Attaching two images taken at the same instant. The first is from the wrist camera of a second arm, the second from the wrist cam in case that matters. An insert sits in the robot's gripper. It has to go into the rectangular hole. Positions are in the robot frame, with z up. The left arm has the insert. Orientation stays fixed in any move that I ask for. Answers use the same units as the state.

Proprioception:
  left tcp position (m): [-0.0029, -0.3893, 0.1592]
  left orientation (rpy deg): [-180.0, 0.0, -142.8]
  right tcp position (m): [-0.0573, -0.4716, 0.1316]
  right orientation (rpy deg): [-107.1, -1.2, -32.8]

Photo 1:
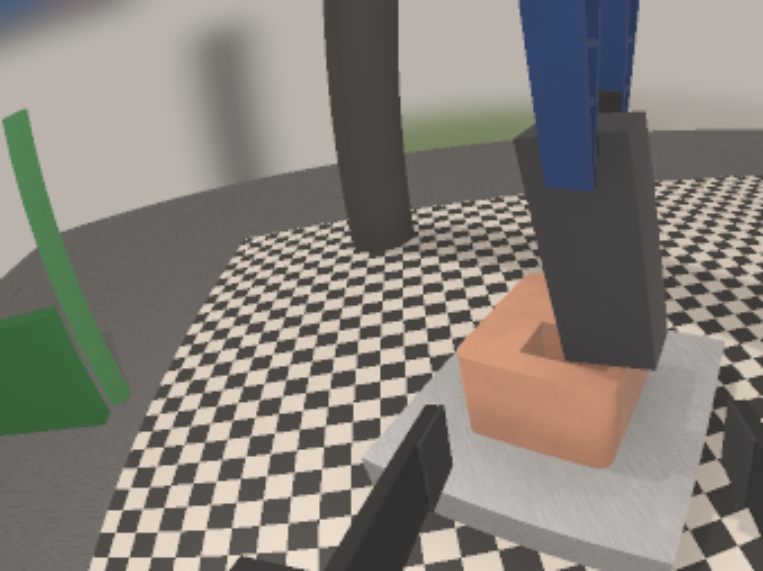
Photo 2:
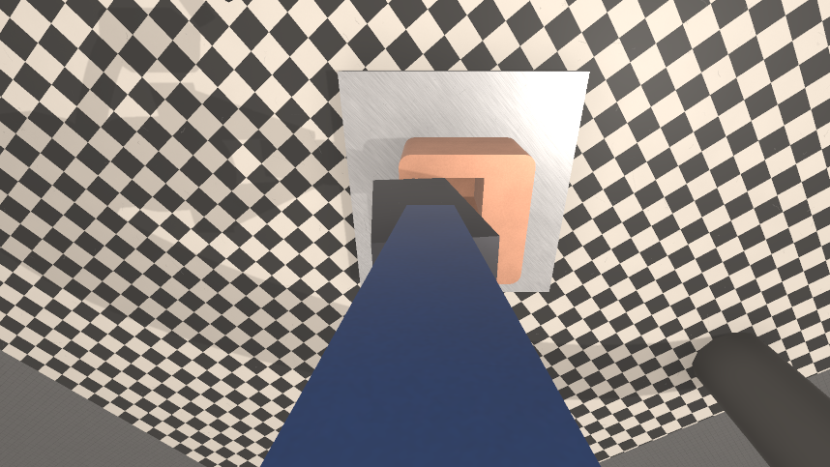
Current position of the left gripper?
[-0.0029, -0.3893, 0.1592]
